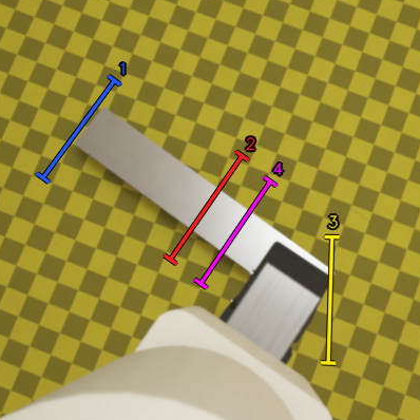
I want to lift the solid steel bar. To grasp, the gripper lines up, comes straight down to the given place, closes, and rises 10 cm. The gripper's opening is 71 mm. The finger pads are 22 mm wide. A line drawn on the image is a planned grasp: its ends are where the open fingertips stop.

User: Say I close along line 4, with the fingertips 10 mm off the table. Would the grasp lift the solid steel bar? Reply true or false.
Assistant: true
